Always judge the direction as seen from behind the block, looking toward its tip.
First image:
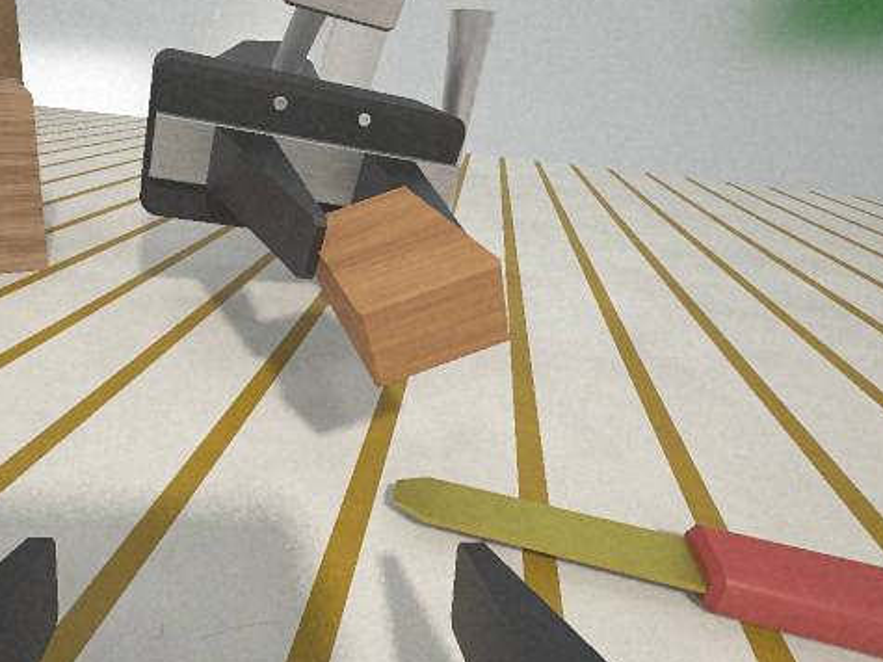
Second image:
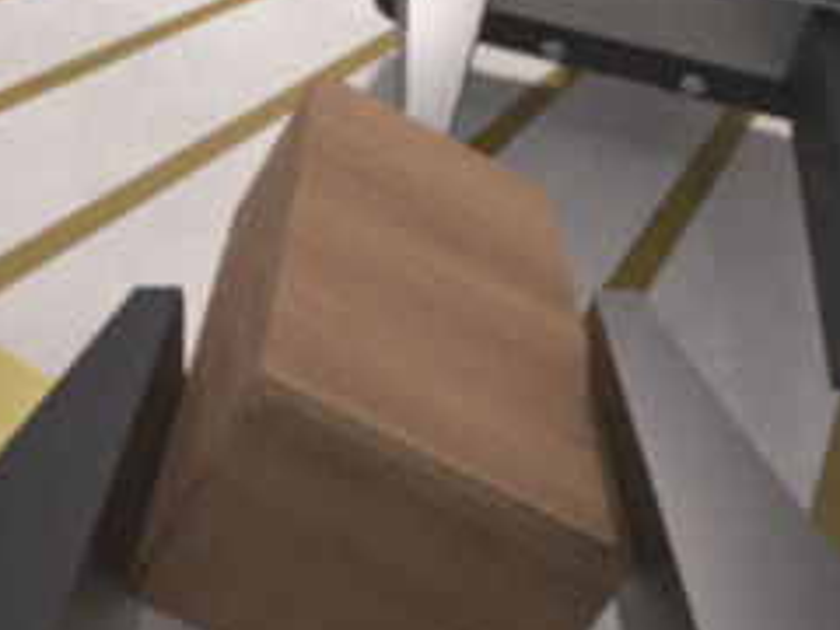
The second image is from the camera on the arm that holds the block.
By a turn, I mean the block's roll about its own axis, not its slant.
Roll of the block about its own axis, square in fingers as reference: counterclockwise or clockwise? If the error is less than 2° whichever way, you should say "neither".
clockwise
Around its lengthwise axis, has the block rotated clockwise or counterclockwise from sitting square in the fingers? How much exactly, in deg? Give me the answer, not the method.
clockwise, 29°
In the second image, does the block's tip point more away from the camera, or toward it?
away
